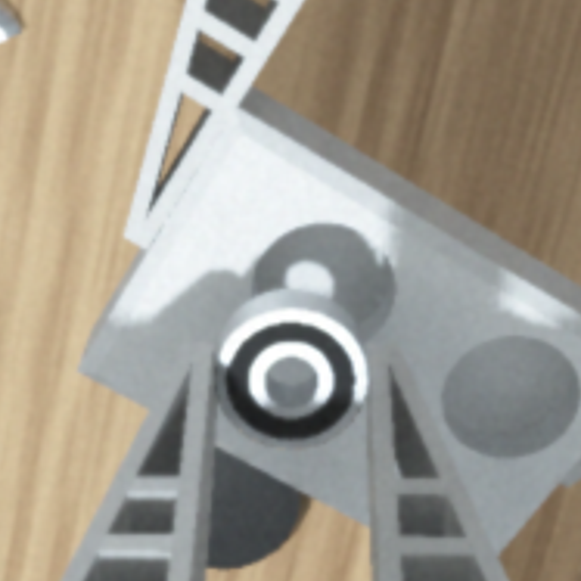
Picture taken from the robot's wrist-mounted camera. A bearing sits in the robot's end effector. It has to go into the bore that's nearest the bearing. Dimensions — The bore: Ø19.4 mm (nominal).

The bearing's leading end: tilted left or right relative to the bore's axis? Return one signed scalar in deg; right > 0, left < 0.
-1
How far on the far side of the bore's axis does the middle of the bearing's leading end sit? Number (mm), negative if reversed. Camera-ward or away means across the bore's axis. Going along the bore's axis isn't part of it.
4.3
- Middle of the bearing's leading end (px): (291, 359)
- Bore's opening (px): (323, 290)
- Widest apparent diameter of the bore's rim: 144 px
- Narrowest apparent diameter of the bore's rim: 132 px
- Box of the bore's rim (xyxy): [252, 222, 395, 354]
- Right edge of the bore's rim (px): (395, 291)
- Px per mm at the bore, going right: 7.5
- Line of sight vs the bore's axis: 23°
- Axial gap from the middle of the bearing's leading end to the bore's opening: 12.4 mm
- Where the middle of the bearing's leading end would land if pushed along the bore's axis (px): (292, 318)
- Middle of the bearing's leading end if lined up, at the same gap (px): (323, 329)
